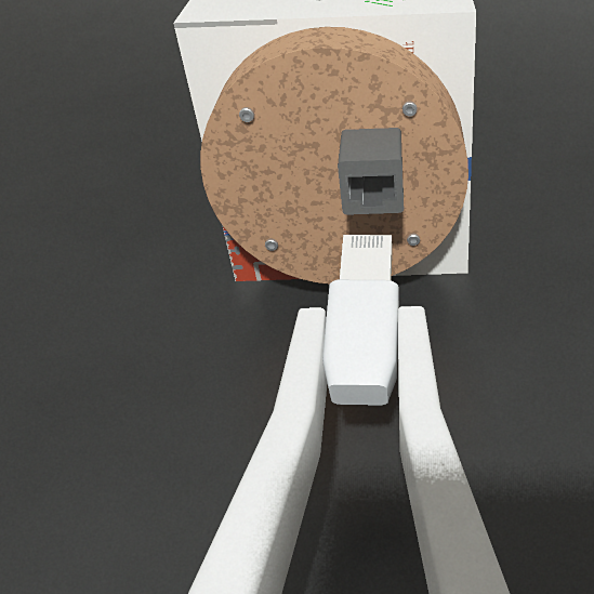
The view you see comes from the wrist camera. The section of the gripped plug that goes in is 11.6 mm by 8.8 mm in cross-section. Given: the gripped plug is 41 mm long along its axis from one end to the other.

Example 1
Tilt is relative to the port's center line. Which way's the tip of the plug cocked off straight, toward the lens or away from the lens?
Toward
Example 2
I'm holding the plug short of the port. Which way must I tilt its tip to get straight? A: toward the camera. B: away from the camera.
B
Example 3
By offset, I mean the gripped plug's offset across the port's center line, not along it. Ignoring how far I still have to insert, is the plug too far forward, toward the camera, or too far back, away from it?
It's too far back.
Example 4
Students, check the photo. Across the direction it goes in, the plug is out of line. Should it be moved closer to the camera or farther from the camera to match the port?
Closer
